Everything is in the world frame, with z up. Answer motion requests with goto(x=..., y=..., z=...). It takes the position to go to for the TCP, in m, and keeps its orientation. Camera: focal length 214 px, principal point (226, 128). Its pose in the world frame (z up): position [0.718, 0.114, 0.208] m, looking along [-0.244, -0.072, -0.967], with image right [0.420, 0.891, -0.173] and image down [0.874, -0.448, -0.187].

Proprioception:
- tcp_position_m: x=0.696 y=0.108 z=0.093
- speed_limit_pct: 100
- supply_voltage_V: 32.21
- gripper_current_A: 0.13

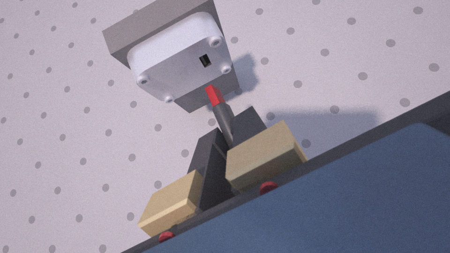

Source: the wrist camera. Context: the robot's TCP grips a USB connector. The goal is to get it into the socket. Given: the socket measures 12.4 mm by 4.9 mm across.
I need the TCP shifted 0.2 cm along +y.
goto(x=0.696, y=0.110, z=0.093)
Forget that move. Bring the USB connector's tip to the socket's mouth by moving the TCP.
goto(x=0.680, y=0.112, z=0.095)
